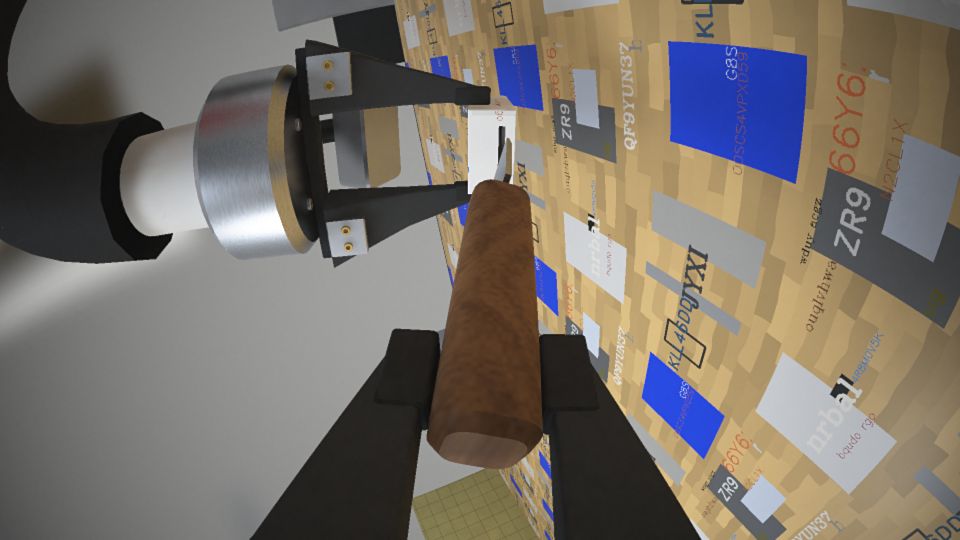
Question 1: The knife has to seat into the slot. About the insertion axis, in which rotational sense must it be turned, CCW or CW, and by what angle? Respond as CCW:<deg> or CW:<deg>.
CCW:14.5
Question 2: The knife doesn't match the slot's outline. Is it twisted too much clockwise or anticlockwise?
clockwise
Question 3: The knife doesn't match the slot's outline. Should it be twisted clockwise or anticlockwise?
anticlockwise
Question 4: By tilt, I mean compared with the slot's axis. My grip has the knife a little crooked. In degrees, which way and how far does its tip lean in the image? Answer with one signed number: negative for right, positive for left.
-5.3°
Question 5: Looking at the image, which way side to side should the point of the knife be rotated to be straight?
Left
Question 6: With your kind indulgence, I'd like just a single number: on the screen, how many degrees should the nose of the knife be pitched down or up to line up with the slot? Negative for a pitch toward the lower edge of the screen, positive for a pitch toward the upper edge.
-6.9°
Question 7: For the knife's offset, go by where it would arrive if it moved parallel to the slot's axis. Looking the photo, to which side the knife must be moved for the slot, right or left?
Right
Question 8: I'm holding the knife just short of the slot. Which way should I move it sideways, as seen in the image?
Right.
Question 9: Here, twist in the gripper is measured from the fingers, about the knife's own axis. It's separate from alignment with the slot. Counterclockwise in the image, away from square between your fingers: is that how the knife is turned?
No
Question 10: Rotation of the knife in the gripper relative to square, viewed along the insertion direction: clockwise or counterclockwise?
Clockwise
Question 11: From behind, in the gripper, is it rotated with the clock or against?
with
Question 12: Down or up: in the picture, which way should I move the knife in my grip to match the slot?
down
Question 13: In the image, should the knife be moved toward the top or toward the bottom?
Bottom
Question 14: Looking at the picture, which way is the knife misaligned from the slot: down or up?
Up
